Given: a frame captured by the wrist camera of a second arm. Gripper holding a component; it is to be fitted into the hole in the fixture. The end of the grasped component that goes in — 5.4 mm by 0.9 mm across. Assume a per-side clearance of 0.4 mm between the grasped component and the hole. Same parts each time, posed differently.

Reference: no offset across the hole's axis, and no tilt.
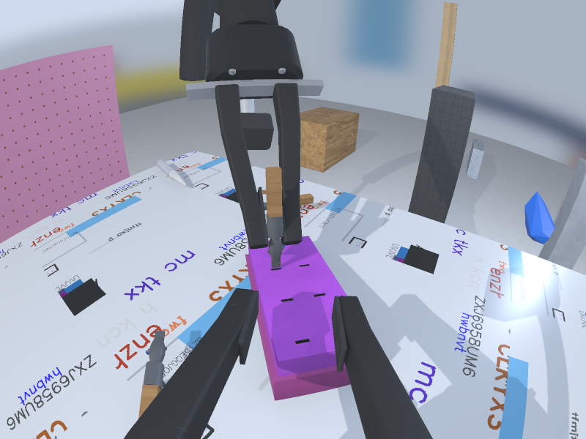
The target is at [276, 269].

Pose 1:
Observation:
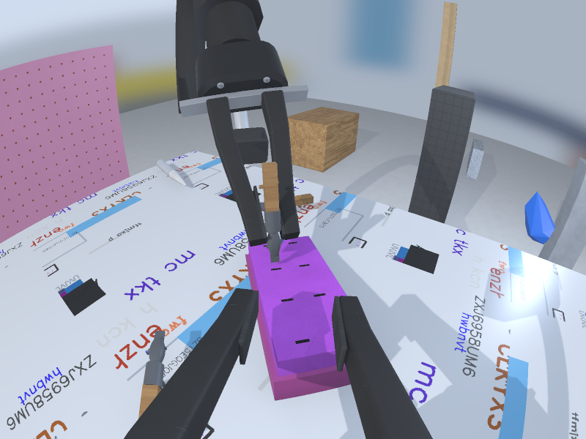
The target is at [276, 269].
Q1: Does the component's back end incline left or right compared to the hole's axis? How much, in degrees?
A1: 2° left
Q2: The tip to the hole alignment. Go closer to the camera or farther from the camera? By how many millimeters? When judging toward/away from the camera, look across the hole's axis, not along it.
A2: 4 mm closer
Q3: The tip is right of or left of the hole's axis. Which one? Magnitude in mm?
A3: 0 mm
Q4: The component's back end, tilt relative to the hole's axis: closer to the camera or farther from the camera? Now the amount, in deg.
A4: 1° farther
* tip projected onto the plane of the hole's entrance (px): [275, 266]
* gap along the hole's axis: 3 mm

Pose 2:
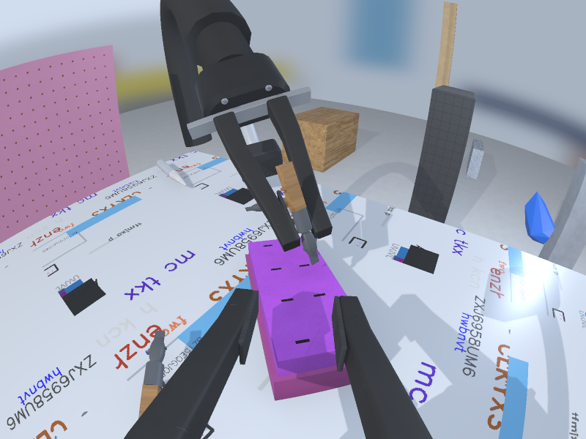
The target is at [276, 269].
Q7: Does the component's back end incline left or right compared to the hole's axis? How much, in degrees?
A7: 18° left
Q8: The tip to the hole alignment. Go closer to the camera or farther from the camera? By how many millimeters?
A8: 2 mm farther
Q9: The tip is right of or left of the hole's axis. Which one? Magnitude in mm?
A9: 24 mm right
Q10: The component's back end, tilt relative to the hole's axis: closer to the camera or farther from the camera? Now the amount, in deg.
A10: 9° farther
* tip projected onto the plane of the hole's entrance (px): [315, 270]
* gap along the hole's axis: 6 mm

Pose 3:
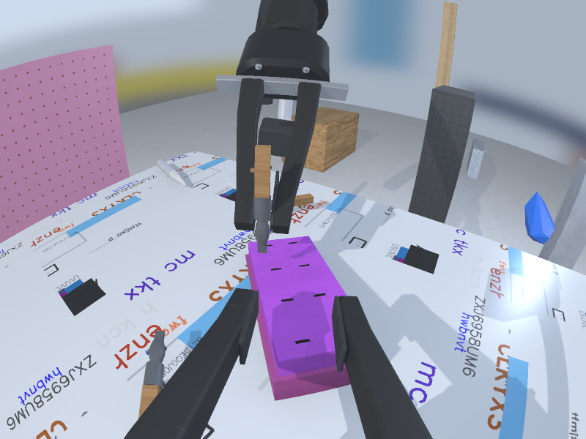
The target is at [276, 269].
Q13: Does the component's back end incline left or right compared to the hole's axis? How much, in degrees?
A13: 3° right
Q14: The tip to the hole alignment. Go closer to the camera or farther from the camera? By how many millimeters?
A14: 4 mm farther
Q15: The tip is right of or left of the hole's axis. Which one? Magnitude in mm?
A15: 8 mm left
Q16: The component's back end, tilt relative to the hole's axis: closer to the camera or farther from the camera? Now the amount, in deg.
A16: 0°
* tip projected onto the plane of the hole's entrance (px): [263, 272]
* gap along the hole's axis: 14 mm

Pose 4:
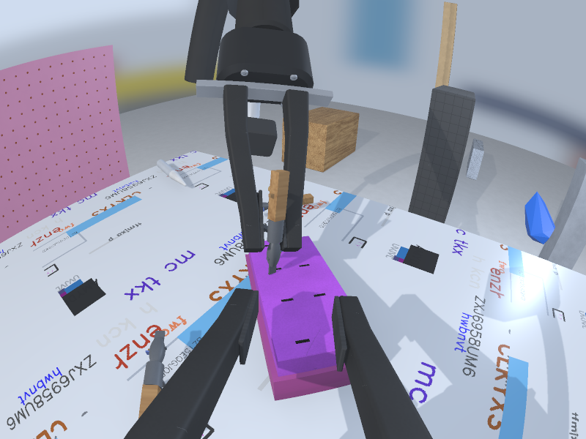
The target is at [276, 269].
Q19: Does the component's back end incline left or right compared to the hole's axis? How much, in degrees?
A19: 6° right
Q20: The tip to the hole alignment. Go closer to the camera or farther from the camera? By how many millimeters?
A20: 5 mm farther
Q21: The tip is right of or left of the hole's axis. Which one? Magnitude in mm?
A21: 3 mm left
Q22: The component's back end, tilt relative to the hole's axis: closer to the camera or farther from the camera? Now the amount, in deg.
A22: 4° farther
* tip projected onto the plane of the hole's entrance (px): [272, 274]
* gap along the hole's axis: 0 mm

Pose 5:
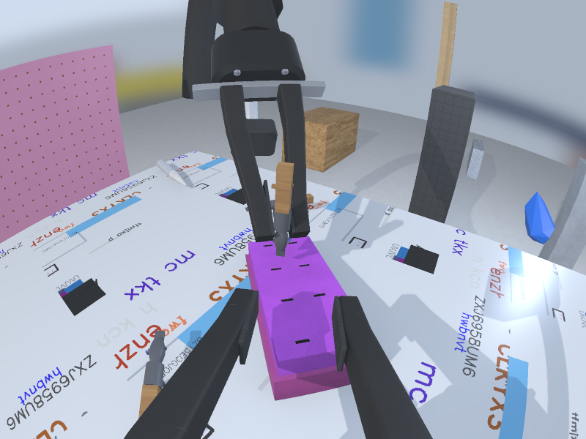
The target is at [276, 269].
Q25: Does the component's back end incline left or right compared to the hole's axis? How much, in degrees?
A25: 3° right
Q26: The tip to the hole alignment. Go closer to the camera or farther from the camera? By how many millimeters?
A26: 3 mm closer
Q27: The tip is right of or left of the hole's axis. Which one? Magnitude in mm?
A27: 3 mm right
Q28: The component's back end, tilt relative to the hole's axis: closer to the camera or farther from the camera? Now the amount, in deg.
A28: 14° closer
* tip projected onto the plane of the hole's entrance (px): [280, 265]
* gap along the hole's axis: 7 mm
